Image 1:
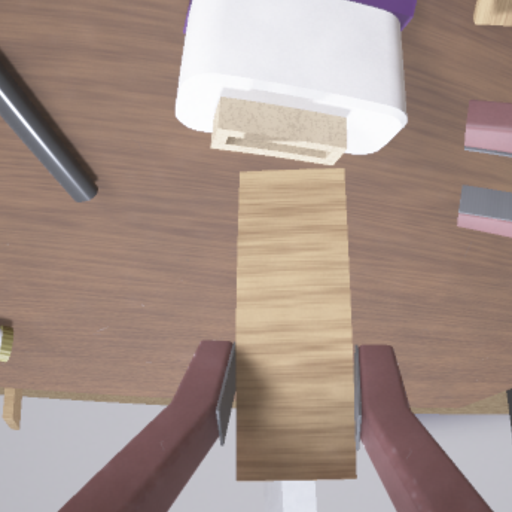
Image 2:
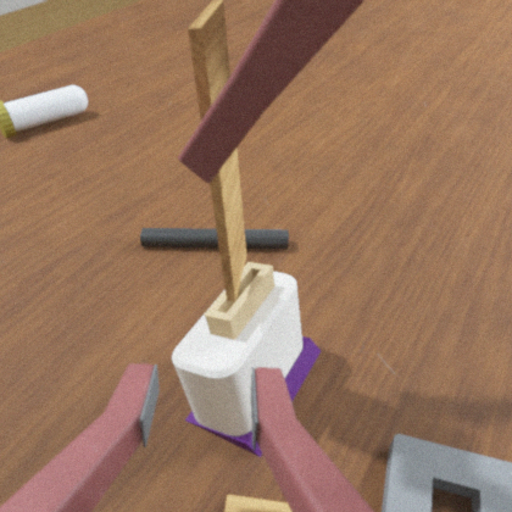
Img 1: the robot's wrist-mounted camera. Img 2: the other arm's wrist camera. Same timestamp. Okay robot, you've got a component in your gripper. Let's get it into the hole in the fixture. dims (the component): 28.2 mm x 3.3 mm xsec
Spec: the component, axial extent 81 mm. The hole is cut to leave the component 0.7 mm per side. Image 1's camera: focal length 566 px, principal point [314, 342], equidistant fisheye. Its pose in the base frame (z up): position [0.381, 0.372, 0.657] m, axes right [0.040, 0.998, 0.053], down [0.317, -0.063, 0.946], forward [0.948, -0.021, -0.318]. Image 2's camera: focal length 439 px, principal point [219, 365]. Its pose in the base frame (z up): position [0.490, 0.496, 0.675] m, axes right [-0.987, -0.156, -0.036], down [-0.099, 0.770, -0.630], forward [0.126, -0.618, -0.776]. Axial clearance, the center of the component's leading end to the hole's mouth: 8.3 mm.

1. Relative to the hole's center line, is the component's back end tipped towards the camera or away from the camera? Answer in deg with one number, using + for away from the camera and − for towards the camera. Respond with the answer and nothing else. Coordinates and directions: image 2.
-3.4
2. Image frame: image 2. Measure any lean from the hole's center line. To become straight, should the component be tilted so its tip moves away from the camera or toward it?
It should be tilted so its tip moves toward the camera.
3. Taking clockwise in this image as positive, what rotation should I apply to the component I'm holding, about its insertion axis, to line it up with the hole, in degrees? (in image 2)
+20.0°
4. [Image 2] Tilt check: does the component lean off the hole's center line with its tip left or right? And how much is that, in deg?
Left, 4.4°
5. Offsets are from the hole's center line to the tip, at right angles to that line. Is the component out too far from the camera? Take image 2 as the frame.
No
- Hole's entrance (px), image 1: [278, 147]
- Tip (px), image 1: [292, 172]
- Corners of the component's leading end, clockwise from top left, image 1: [239, 171], [344, 167], [343, 173], [241, 177]
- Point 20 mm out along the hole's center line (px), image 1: [276, 213]
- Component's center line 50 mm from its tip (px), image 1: [294, 352]
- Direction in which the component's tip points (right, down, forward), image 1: [-0.02, -0.97, 0.23]
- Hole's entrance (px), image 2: [239, 289]
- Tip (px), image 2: [237, 278]
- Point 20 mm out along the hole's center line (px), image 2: [230, 245]
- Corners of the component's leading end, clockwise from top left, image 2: [238, 256], [246, 256], [235, 302], [226, 302]
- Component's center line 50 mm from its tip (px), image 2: [221, 142]
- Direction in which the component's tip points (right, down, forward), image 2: [0.12, 0.66, 0.74]
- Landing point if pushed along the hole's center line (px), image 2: [240, 295]
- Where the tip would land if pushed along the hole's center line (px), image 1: [292, 145]
